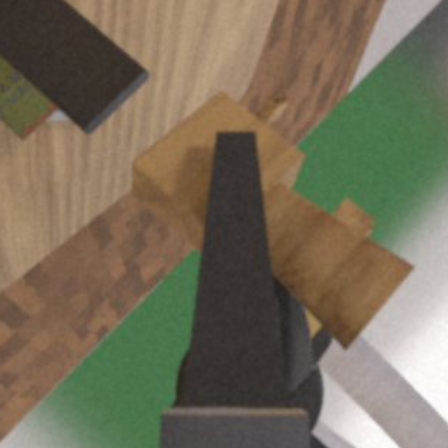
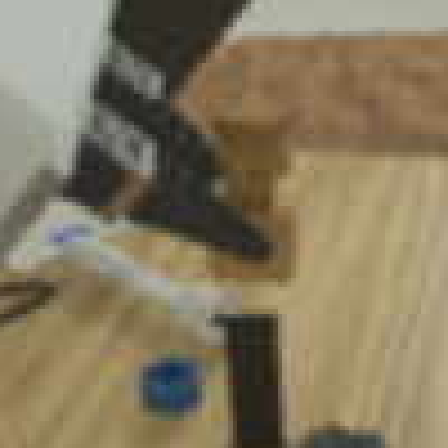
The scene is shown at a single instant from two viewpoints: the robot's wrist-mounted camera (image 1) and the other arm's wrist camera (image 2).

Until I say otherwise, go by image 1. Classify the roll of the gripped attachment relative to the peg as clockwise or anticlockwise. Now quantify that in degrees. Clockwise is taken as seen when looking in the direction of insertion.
clockwise, 16.0°
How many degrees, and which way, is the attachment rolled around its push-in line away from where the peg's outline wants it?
16.0° clockwise.
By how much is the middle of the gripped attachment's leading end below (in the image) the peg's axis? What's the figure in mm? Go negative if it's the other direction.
-1.4
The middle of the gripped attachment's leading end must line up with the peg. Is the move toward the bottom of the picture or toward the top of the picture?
down
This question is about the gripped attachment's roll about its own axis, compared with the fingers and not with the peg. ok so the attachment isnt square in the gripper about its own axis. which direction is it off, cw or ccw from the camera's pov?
cw
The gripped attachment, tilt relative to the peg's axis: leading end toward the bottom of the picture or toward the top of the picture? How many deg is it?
down, 1.8°
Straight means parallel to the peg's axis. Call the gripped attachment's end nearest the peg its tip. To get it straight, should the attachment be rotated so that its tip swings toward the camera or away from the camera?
Toward the camera
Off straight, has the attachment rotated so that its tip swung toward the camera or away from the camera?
Away from the camera
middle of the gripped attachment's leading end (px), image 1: [176, 141]
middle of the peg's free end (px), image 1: [117, 102]
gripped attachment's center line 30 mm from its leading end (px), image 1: [341, 275]
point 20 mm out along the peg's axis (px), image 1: [219, 191]
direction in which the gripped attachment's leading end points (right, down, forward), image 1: [-0.75, -0.62, 0.22]
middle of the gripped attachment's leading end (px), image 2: [254, 274]
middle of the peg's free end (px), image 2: [250, 314]
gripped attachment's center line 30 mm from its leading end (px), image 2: [248, 145]
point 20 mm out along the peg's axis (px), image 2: [244, 235]
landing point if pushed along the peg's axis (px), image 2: [256, 314]
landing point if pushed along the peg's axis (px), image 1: [125, 96]
